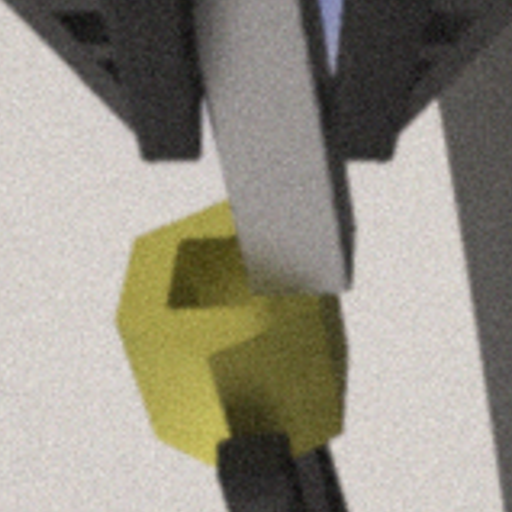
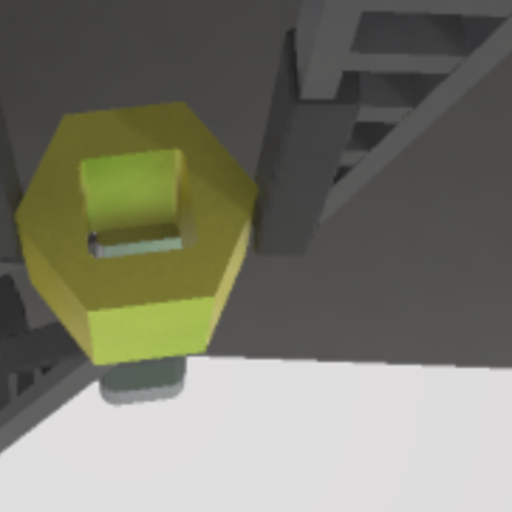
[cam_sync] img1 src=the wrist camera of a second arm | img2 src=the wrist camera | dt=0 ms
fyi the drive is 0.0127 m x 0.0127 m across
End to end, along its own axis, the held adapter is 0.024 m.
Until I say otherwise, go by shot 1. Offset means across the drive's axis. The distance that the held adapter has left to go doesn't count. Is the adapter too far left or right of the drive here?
left

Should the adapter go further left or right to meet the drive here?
right

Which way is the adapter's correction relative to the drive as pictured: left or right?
Right
